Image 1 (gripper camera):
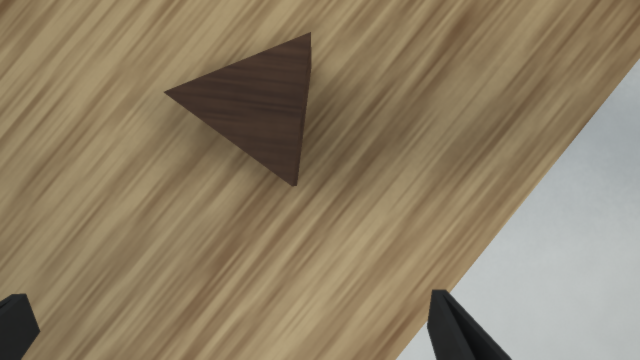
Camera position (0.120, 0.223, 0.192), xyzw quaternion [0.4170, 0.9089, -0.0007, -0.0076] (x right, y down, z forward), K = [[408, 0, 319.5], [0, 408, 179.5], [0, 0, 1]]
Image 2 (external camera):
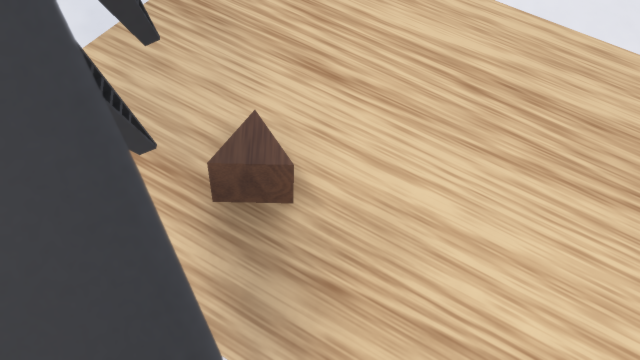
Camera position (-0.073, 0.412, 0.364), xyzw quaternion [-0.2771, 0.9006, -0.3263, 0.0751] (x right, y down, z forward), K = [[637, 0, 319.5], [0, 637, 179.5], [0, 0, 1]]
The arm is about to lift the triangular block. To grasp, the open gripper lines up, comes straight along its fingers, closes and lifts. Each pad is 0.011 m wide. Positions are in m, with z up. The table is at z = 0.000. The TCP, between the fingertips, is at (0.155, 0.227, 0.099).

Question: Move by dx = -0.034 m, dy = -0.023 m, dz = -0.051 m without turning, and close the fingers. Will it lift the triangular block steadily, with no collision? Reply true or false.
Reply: false

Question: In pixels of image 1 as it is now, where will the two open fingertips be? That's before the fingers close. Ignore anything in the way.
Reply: (146, 151) and (401, 150)

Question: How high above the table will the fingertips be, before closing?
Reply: 0.048 m

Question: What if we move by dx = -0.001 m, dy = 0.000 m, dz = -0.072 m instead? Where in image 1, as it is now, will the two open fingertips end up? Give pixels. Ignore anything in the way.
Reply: (158, 253) and (381, 251)

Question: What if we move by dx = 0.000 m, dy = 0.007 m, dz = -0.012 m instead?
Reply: (86, 317) and (438, 313)

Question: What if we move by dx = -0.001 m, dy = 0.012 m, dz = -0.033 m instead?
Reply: (139, 302) and (431, 299)

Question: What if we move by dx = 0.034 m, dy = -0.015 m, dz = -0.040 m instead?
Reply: (13, 322) and (292, 318)

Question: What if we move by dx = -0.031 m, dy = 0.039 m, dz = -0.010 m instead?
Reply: (258, 306) and (611, 302)
